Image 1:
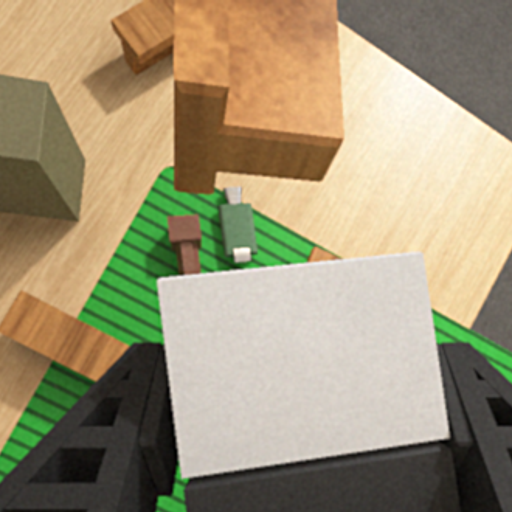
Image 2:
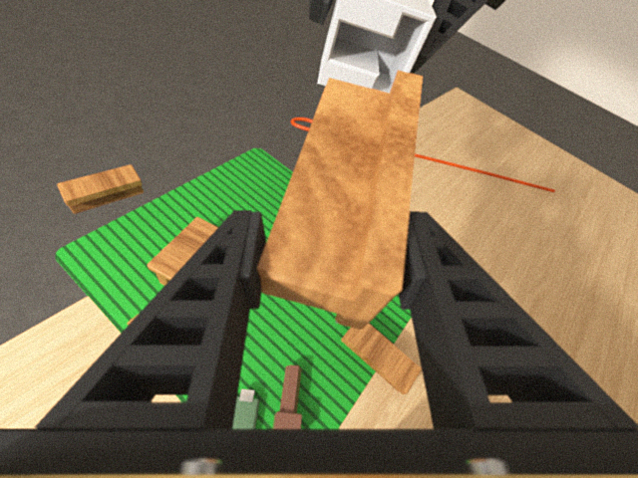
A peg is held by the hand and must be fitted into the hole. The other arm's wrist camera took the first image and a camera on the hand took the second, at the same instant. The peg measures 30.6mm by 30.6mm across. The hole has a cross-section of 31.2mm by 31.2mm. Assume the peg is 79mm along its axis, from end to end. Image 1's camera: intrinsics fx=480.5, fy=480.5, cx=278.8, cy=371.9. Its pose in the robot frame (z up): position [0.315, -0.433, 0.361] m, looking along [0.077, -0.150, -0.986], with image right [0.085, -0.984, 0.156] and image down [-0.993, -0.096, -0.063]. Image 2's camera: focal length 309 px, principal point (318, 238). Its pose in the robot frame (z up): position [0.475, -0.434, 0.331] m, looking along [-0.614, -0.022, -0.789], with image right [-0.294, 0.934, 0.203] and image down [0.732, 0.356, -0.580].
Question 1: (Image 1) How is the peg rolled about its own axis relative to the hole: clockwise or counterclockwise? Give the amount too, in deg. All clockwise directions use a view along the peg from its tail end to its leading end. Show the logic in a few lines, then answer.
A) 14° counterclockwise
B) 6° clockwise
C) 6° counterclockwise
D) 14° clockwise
Across its leading end, its midline runs from (179, 150) to (327, 165)
Matched to the hole, that would run from (180, 155) to (329, 160)
So it's rolled about 6° counterclockwise
So: C

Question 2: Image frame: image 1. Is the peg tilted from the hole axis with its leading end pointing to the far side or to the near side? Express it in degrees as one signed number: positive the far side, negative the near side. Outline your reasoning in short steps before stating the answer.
Leading end at (256, 158)
30 mm back along its center line: (253, 23)
If it were straight, that would be at (235, 5)
The difference has a component of 18.1 px to the far side
At about 3.98 px/mm, that's 18.1 / 3.98 = 4.5 mm
Its tail end leans asin(4.5 / 30) = 9° that way, so its leading end points to the near side
So: -9

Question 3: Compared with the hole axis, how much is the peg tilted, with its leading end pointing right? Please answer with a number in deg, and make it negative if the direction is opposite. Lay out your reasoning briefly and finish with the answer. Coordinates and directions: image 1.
Leading end at (256, 158)
30 mm back along its center line: (253, 23)
If it were straight, that would be at (235, 5)
The difference has a component of 15.2 px right
At about 5.1 px/mm, that's 15.2 / 5.1 = 3.0 mm
Its tail end leans asin(3.0 / 30) = 6° that way, so its leading end points left
So: -6

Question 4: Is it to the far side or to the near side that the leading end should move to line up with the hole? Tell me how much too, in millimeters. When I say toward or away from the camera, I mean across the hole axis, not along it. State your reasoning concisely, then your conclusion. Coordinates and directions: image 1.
Image 1: leading end at (256, 158), hole at (279, 292)
Image 2: leading end at (366, 103), hole at (371, 53)
Let g be the gap along the axis, d the offset away from image 1's camera, and s the offset to the right in image 1
s ≈ -0.9 mm
In image 1 it looks 25.5 mm out along the axis: 0.98 g - 0.2 d = 25.5
In image 2 it looks 15.6 mm out along the axis: 0.36 g + 0.78 d - 0.51 s = 15.6
Solving: g = 27.4 mm, d = 6.8 mm
So: near side, 6.8 mm

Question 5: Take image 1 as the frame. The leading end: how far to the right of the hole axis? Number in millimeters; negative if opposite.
-0.9
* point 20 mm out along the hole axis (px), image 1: (263, 180)
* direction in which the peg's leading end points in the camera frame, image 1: [0.03, 0.98, -0.18]
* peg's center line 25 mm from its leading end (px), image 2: (355, 148)
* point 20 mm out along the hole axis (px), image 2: (372, 76)
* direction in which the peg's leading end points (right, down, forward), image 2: [0.23, -0.83, 0.51]
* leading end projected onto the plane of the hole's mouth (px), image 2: (365, 70)
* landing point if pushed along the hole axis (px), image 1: (275, 300)

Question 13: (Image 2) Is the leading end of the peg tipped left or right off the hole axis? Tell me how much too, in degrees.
right, 9°

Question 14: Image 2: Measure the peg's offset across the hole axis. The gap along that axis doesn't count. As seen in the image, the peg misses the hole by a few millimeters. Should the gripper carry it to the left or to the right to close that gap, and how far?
To the right, 2.8 mm

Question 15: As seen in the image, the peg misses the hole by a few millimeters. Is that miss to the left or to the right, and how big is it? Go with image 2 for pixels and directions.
To the left, 2.8 mm

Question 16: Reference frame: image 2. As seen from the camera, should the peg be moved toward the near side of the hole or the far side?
near

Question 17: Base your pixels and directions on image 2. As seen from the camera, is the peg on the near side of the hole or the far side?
far
